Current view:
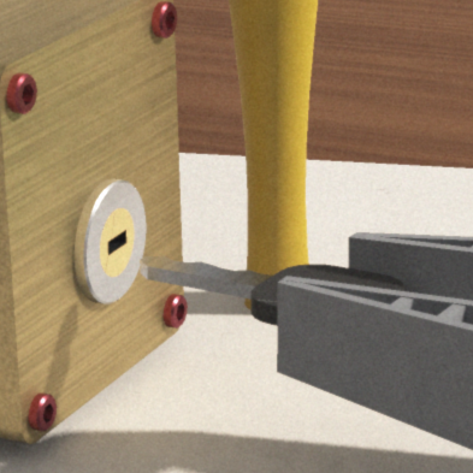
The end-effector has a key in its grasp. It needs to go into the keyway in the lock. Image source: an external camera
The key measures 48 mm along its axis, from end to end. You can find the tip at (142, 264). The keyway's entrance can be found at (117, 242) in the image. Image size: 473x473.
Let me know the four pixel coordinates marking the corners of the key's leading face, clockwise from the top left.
(139, 259), (145, 256), (146, 269), (140, 272)
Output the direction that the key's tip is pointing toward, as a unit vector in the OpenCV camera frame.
[-0.85, -0.17, 0.50]
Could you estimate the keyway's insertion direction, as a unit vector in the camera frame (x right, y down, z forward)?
[-0.88, -0.15, 0.46]
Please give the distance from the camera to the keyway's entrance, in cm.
38.3 cm
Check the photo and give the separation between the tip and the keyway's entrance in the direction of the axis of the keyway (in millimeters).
9.3
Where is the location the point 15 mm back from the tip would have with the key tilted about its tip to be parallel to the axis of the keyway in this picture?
(217, 276)
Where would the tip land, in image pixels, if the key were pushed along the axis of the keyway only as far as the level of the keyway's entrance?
(98, 257)
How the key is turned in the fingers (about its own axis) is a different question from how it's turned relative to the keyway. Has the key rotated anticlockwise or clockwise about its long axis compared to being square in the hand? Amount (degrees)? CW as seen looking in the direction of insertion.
0.0°
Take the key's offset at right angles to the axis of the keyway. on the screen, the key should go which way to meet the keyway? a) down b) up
b
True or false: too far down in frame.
True
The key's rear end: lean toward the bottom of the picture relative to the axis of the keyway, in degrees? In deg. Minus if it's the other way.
1.2
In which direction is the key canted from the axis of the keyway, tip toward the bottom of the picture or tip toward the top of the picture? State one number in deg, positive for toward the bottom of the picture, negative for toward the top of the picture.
-1.2
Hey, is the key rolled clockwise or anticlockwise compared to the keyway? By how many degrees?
2.5° clockwise
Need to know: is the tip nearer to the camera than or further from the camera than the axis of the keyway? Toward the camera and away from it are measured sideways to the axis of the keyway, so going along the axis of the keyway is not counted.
nearer
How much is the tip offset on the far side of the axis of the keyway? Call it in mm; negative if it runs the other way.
-6.3
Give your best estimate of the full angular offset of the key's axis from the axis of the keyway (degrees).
2.8
